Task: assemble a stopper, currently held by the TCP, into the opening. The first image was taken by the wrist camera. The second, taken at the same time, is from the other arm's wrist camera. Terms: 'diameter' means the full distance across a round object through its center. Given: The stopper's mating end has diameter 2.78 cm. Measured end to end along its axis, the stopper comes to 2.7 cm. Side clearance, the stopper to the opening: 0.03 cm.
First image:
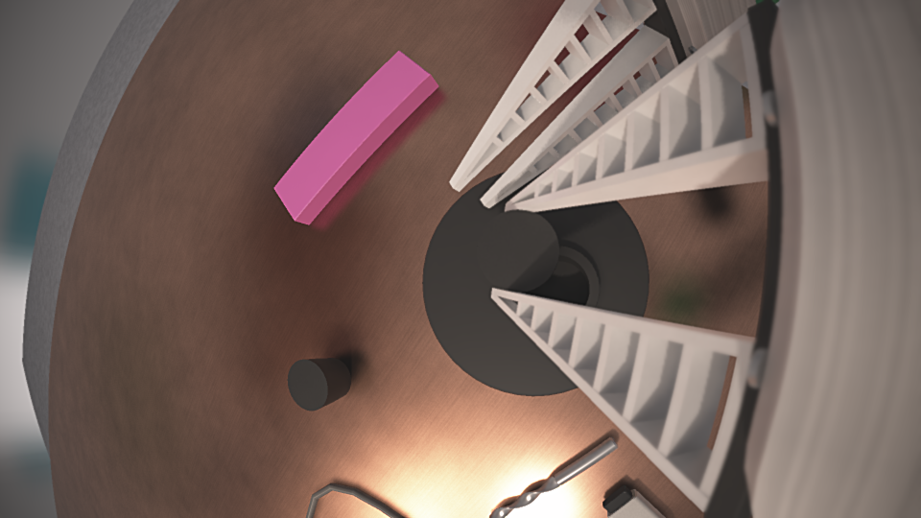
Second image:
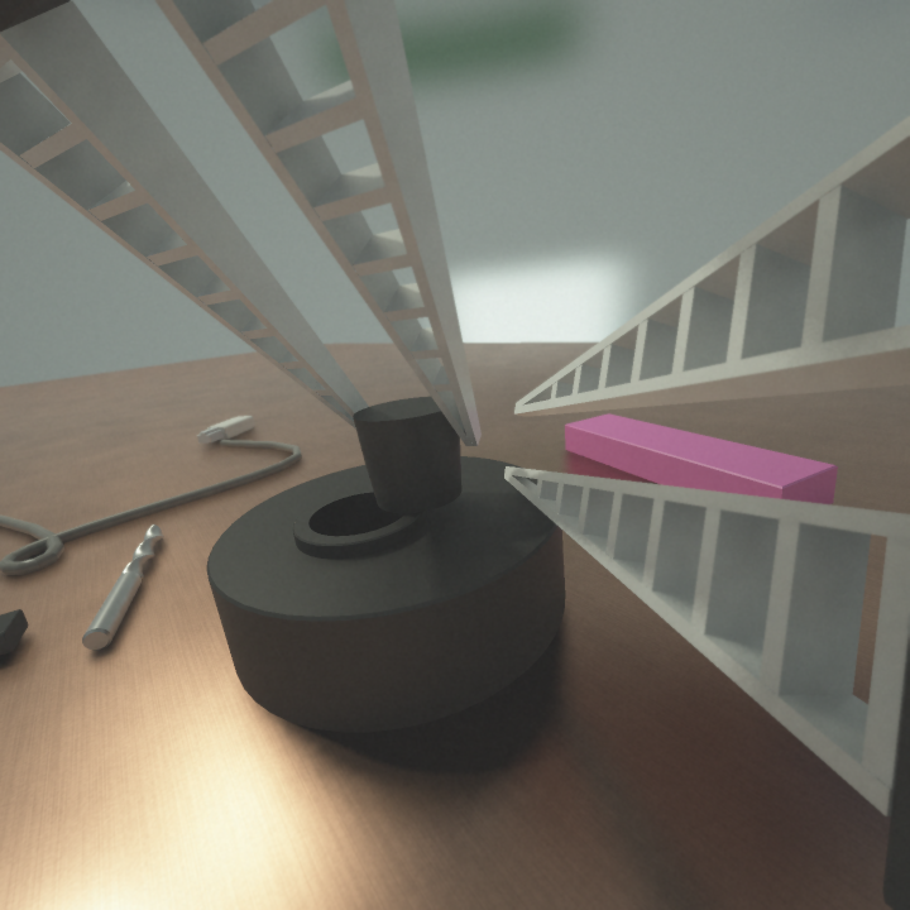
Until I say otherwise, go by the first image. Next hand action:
Move the stopper 11.6 mm right and 13.6 mm down in the image. Then push it straight in.
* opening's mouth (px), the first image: (555, 289)
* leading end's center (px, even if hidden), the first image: (527, 257)
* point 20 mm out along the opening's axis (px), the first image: (552, 287)
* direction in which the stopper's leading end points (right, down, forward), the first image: [0.29, 0.10, 0.95]
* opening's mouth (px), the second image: (360, 511)
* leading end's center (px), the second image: (419, 494)
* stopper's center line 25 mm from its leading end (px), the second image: (406, 413)
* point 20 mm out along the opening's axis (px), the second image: (347, 444)
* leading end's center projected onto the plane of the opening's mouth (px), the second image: (420, 496)
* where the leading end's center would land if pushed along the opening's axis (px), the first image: (527, 257)
